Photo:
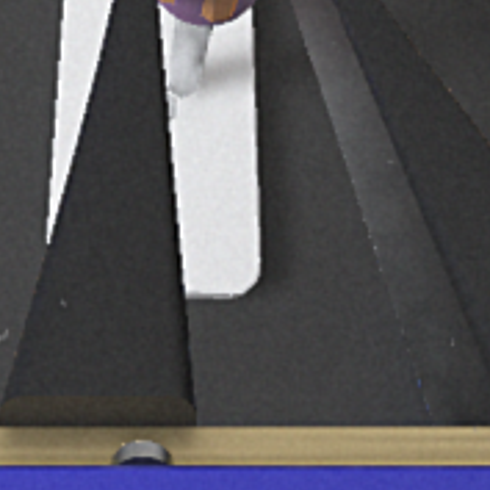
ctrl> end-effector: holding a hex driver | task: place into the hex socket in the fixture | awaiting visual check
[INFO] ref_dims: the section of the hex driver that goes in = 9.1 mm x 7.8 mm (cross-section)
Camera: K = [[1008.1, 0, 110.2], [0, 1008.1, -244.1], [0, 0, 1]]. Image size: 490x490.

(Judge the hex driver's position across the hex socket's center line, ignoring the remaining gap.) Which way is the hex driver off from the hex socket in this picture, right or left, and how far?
Right, 4.0 mm
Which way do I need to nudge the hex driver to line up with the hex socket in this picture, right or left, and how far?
Left, 4.0 mm
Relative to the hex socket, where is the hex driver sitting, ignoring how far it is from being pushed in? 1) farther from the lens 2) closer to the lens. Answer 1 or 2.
1
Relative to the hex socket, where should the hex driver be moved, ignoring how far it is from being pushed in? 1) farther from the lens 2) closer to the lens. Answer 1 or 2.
2
